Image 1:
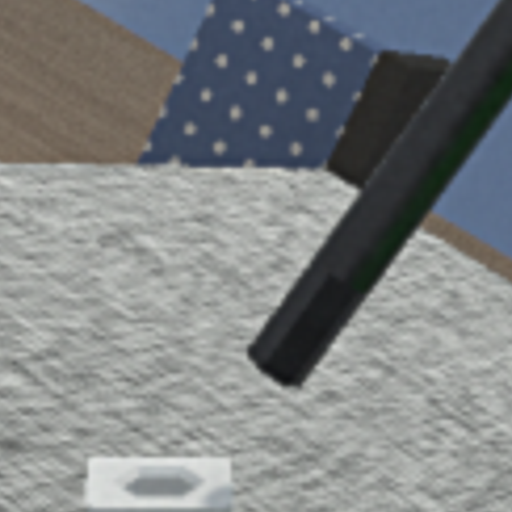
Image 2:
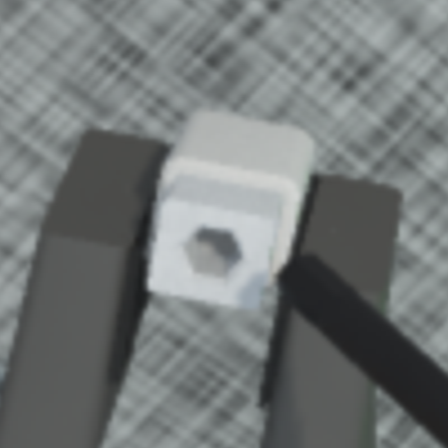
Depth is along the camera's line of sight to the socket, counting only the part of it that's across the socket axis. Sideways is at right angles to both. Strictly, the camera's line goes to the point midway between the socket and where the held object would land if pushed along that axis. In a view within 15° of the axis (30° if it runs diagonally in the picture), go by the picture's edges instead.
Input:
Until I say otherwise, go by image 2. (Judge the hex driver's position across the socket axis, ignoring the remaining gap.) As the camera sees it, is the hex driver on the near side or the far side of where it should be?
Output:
the near side
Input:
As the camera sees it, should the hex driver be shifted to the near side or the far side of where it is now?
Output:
the far side
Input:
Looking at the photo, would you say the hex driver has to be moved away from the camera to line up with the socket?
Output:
Yes
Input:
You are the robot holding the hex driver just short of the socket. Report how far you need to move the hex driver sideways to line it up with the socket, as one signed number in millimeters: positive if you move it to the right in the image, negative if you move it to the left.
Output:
-9 mm
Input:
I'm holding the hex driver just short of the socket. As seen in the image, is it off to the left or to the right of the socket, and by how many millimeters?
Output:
To the right, 9 mm
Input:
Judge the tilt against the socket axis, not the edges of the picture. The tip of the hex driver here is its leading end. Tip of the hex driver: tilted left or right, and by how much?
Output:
Left by 34°
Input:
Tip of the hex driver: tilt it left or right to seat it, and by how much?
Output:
Right by 34°
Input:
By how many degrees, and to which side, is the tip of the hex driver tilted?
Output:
34° to the left
